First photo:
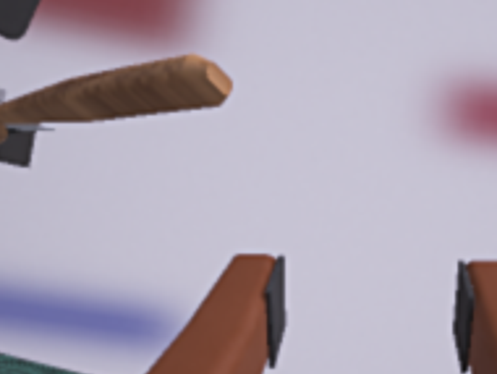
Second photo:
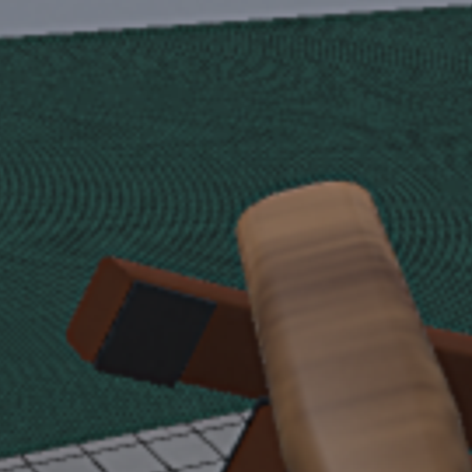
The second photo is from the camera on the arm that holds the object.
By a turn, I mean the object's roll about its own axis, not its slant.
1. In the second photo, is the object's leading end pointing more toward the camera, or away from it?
away
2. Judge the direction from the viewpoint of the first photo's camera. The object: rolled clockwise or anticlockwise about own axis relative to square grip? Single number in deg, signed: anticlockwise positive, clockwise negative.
-18
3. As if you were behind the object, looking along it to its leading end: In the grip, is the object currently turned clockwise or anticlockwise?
anticlockwise
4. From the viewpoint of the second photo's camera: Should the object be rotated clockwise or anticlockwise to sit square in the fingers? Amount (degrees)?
clockwise, 18 degrees
